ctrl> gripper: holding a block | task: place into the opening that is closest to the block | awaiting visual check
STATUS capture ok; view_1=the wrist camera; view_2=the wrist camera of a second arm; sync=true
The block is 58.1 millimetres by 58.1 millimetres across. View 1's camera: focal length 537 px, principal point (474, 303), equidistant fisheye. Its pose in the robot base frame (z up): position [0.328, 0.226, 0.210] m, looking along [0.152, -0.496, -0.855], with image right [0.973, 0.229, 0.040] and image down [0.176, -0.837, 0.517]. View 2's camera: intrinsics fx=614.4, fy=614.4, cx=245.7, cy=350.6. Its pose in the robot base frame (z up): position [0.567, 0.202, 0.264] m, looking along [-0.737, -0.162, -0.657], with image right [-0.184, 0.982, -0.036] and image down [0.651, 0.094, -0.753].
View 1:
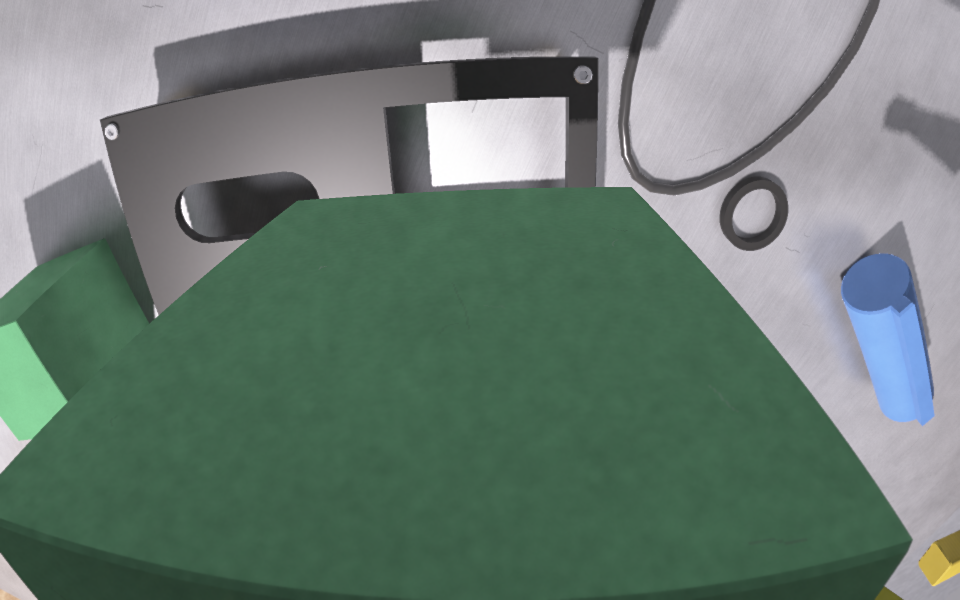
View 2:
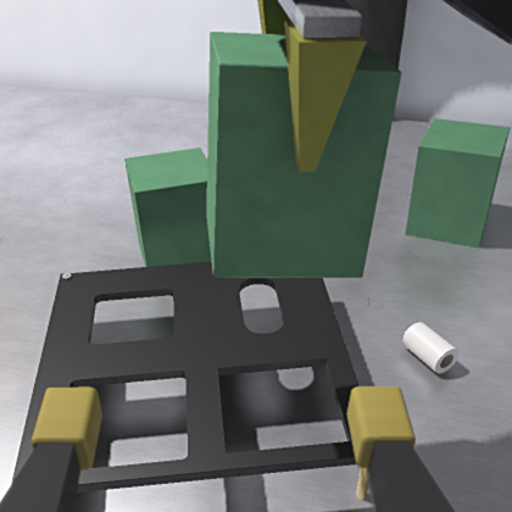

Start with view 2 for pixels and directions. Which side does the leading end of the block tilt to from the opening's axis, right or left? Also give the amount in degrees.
left, 5.1 degrees
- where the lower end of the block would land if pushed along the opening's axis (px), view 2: (278, 393)
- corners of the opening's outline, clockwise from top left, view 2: (217, 368), (326, 358), (350, 440), (225, 453)
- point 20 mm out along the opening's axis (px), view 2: (279, 373)
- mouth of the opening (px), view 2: (279, 402)
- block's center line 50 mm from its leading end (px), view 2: (290, 122)
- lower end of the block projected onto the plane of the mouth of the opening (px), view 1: (461, 187)
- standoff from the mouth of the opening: 89 mm
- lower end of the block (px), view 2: (278, 244)
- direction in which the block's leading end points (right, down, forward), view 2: [-0.06, 0.81, 0.59]
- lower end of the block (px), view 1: (469, 340)
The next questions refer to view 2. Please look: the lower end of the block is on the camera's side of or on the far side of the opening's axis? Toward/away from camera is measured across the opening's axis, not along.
far side
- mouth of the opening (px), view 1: (480, 187)
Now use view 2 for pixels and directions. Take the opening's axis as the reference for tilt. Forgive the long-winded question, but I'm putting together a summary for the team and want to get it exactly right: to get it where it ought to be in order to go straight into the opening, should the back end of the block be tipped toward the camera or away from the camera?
Toward
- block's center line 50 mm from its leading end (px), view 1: (447, 556)
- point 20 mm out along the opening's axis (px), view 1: (484, 208)
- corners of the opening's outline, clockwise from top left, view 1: (383, 107), (568, 97), (566, 261), (402, 271)
